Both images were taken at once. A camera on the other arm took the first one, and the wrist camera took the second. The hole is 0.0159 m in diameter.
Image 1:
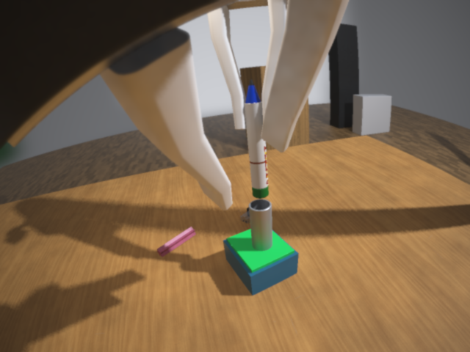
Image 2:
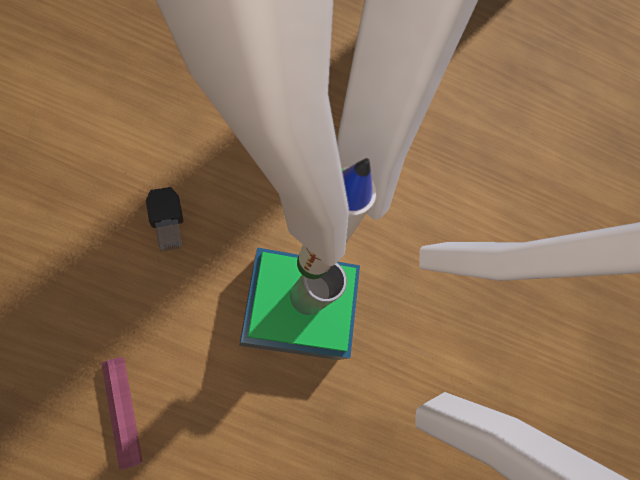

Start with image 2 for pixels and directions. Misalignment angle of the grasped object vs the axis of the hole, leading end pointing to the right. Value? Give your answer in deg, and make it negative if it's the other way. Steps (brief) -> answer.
Leading end at (312, 263)
50 mm back along its center line: (334, 223)
If it were straight, that would be at (341, 227)
The difference has a component of 7.5 px to the left
At about 3.13 px/mm, that's 7.5 / 3.13 = 2.4 mm
Its tail end leans asin(2.4 / 50) = 3° that way, so its leading end points to the right
Answer: 3

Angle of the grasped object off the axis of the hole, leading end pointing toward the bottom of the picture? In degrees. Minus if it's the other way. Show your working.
Leading end at (312, 263)
50 mm back along its center line: (334, 223)
If it were straight, that would be at (341, 227)
The difference has a component of 4.2 px toward the top of the picture
At about 3.06 px/mm, that's 4.2 / 3.06 = 1.4 mm
Its tail end leans asin(1.4 / 50) = 2° that way, so its leading end points toward the bottom of the picture
Answer: 2

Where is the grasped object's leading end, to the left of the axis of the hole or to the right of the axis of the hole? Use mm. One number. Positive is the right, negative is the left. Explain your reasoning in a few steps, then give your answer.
Leading end at (312, 263), hole at (325, 280)
Gap along the axis ≈ 3.7 mm
Pushed straight in, it lands at (311, 265)
Its miss has a component of 14.4 px to the left
Scale that way ≈ 2.36 px/mm
Offset = 14.4 / 2.36 = 6.1 mm
Answer: -6.1

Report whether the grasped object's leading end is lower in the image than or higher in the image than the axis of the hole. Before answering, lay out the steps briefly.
Leading end at (312, 263), hole at (325, 280)
Gap along the axis ≈ 3.7 mm
Pushed straight in, it lands at (311, 265)
Its miss has a component of 13.7 px toward the top of the picture
Scale that way ≈ 2.35 px/mm
Offset = 13.7 / 2.35 = 5.8 mm
Answer: higher
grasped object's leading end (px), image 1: (260, 195)
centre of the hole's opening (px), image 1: (260, 204)
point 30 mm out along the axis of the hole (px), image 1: (257, 170)
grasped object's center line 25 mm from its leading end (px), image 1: (258, 166)
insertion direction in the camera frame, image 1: [0.10, 0.90, 0.43]
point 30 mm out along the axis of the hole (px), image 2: (342, 263)
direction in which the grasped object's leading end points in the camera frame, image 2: [-0.15, 0.30, 0.94]
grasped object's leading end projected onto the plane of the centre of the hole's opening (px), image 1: (260, 199)

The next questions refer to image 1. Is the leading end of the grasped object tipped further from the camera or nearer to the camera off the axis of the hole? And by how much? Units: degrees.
3 deg nearer
